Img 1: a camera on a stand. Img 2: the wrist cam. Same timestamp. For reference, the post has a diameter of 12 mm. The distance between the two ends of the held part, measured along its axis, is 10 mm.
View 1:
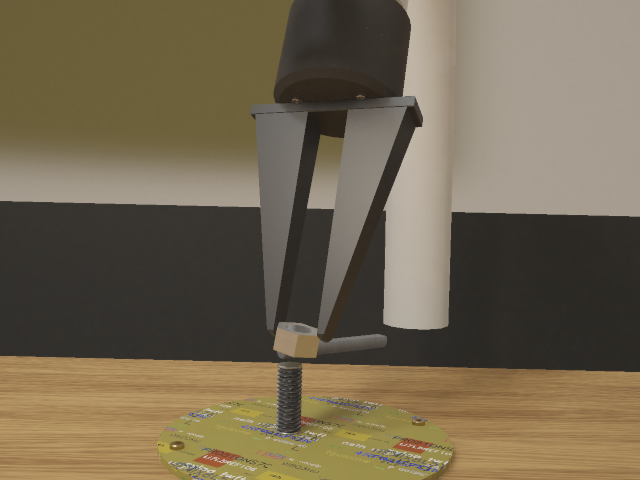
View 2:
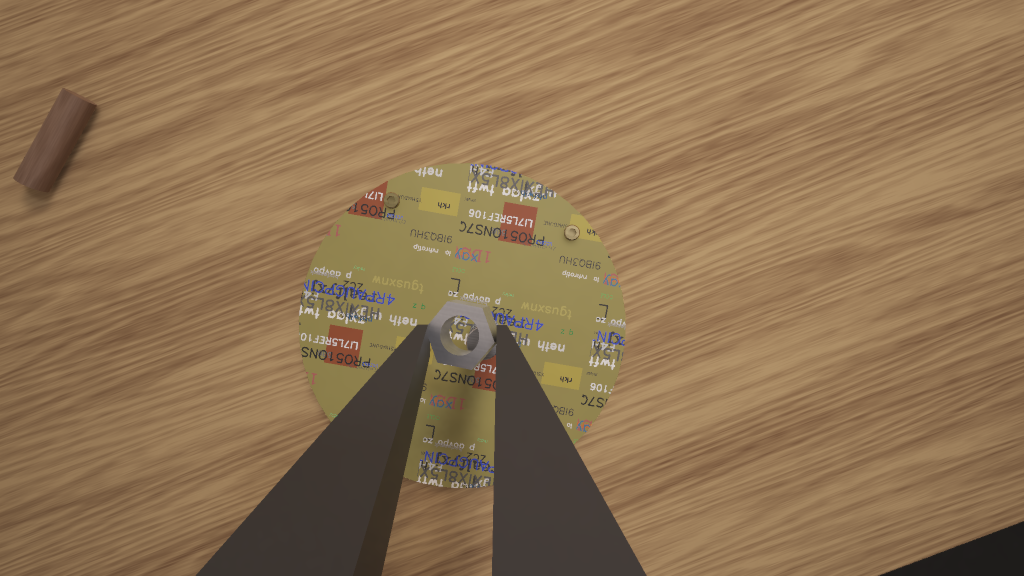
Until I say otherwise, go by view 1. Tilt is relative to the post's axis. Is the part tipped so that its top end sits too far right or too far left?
right
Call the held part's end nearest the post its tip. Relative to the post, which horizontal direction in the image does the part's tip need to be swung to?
Right
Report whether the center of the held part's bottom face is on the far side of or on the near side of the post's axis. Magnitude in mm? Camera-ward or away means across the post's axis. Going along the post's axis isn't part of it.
near side, 6 mm
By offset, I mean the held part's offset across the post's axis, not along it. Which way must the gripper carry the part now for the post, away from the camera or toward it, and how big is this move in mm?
Away from the camera, 6 mm.
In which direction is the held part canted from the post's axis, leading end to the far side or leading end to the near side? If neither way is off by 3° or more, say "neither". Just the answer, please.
far side
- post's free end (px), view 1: (289, 364)
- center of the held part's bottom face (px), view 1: (295, 350)
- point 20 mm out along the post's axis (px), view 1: (290, 320)
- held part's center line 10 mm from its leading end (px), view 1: (299, 329)
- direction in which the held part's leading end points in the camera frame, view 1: [-0.19, 0.98, 0.11]
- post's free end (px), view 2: (482, 343)
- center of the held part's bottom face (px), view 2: (467, 331)
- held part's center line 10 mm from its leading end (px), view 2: (459, 335)
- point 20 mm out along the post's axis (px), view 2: (480, 353)
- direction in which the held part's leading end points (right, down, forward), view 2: [0.16, -0.03, 0.99]
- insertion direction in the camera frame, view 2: [-0.01, -0.04, 1.00]
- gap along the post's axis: 8 mm
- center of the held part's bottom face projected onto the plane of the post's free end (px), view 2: (469, 328)
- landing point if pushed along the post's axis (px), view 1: (294, 367)
